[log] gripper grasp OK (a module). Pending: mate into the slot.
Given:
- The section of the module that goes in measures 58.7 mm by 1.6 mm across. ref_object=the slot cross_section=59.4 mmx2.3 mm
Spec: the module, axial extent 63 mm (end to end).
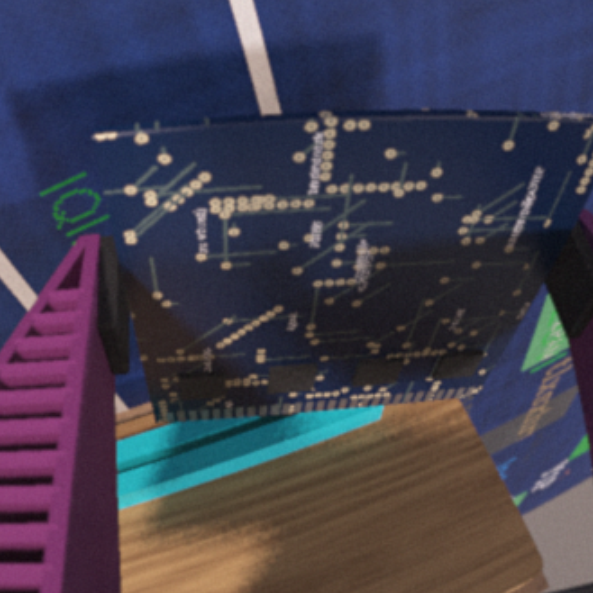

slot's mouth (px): (204, 440)
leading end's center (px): (321, 407)
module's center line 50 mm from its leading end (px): (369, 203)
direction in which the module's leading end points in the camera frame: [0.11, 0.55, 0.83]
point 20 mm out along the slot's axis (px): (193, 386)
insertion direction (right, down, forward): [0.17, 0.56, 0.81]
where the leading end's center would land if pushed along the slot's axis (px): (319, 423)

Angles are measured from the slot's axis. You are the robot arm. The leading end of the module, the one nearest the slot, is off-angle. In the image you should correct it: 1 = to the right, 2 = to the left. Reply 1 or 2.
1

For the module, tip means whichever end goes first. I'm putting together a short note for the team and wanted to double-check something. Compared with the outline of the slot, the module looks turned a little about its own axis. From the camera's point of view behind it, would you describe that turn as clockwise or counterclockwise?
Clockwise

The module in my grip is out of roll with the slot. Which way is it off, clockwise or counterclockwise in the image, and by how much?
Clockwise, by 15°.

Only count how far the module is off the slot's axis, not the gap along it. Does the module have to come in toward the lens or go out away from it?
in

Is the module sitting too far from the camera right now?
Yes

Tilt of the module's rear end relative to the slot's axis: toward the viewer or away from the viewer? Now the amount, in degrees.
toward, 1°

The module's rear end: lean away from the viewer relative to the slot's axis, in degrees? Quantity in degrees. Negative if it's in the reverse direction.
-1
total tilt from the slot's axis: 3°
